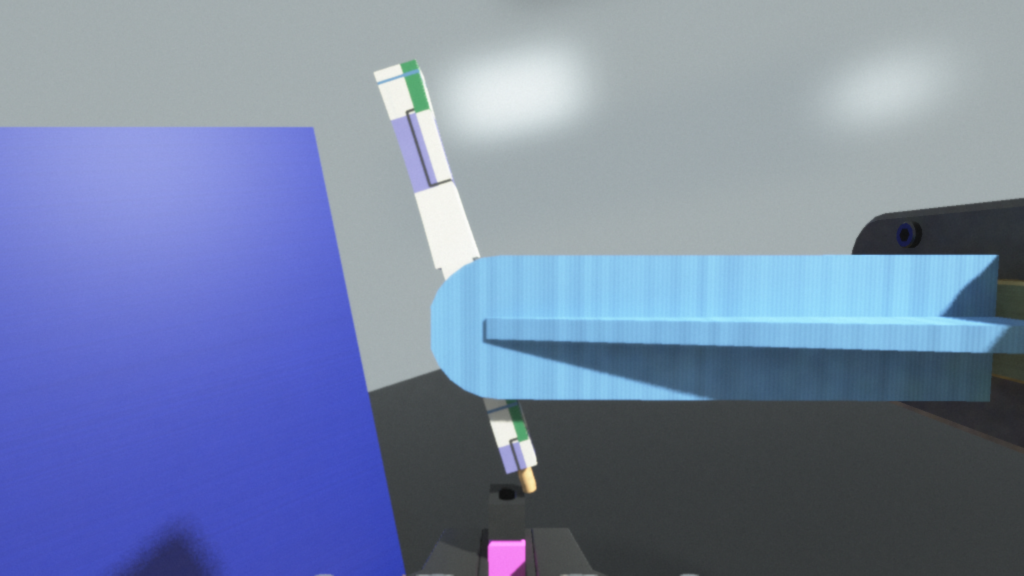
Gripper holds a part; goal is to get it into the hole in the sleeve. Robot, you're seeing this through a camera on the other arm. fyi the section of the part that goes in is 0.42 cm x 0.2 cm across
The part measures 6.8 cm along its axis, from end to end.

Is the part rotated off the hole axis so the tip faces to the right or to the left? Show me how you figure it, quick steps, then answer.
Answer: Tip at (529, 487)
50 mm back along its center line: (434, 185)
If it were straight, that would be at (530, 168)
The difference has a component of 96.9 px to the left
At about 6.48 px/mm, that's 96.9 / 6.48 = 15.0 mm
Its rear end leans asin(15.0 / 50) = 17° that way, so its tip points to the right
Final answer: Right
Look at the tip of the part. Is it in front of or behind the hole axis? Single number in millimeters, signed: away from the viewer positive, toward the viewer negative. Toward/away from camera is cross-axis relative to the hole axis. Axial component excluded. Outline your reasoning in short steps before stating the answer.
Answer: Tip at (529, 487), hole at (506, 493)
Gap along the axis ≈ 1.1 mm
Pushed straight in, it lands at (529, 494)
Its miss has a component of 0.6 px toward the viewer
Scale that way ≈ 2.63 px/mm
Offset = 0.6 / 2.63 = 0.2 mm
Final answer: -0.2
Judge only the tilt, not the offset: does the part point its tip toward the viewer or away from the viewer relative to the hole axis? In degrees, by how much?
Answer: Toward, 2°
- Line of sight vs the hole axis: 67°
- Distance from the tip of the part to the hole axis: 3.7 mm
